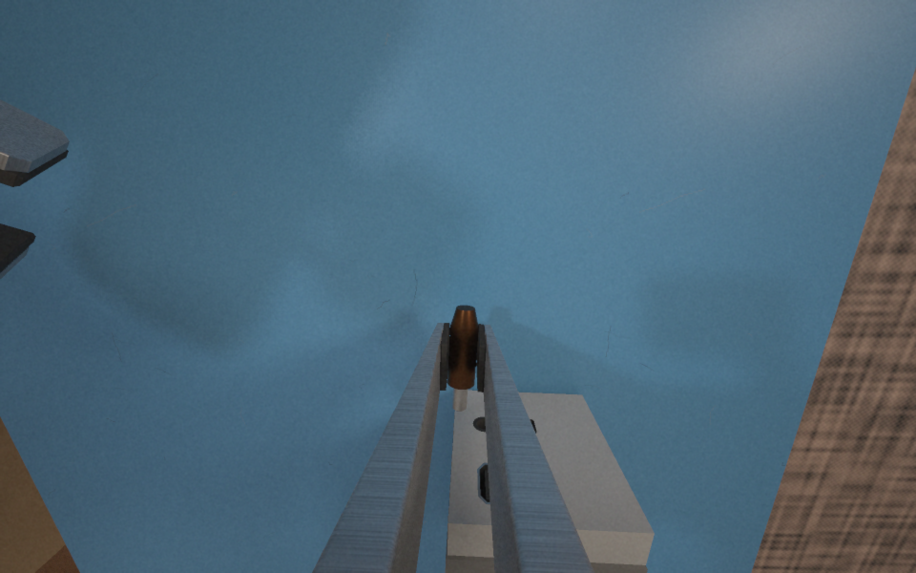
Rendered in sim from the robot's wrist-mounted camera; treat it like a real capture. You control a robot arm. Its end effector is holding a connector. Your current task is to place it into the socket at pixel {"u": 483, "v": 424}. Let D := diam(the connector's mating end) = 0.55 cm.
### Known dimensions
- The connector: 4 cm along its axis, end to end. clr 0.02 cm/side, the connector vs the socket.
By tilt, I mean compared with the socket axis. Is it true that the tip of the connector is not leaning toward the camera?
No

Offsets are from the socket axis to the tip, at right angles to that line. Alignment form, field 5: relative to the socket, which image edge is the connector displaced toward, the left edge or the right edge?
Left edge

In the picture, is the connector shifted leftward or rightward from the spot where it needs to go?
It's shifted leftward.

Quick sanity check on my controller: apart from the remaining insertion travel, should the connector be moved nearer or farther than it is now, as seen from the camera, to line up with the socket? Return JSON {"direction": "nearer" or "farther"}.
{"direction": "farther"}

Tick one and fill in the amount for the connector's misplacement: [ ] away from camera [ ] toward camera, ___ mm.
Toward camera, 7 mm
